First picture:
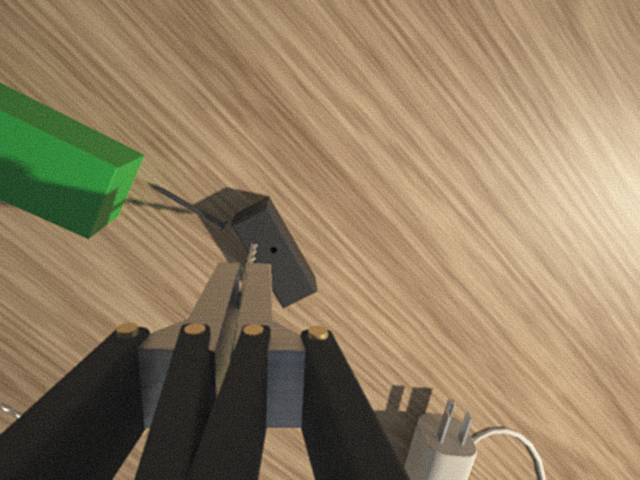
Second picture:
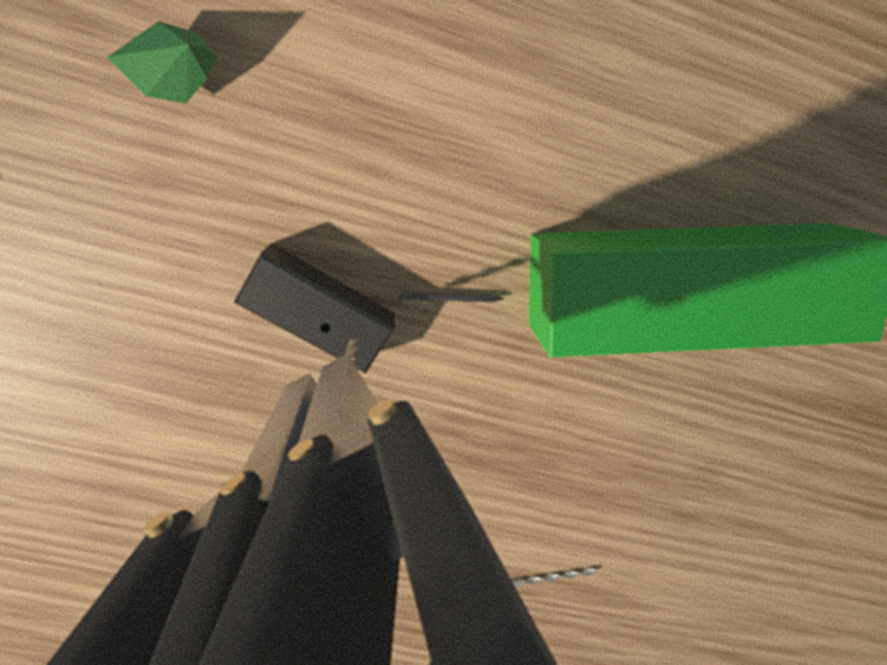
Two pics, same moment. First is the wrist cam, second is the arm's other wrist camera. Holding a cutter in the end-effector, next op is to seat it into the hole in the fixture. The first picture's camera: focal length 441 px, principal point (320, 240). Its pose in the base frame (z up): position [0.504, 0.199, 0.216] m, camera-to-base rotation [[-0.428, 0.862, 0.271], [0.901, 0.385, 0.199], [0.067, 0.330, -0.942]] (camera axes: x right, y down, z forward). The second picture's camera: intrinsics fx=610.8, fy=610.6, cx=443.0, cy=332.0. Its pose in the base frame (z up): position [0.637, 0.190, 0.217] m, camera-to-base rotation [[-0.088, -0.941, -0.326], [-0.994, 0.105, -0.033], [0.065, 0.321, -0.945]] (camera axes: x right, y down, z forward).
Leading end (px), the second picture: (353, 341)
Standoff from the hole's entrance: 9 mm
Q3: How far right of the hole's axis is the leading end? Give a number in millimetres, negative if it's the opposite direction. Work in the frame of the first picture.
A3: -9
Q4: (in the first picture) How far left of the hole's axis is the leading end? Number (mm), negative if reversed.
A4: 9
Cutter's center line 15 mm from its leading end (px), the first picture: (252, 256)
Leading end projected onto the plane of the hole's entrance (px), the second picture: (355, 331)
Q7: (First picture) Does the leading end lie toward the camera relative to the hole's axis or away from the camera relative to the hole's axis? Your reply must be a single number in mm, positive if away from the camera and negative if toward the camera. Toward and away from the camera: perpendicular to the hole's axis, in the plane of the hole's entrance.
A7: -5
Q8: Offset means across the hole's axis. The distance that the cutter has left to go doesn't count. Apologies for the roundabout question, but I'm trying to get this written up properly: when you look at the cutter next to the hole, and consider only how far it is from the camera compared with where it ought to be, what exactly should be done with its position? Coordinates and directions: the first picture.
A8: Move it farther from the camera
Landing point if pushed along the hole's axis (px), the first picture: (256, 237)
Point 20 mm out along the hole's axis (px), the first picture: (272, 266)
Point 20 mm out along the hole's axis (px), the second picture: (317, 348)
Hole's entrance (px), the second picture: (325, 328)
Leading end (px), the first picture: (254, 244)
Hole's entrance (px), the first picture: (273, 250)
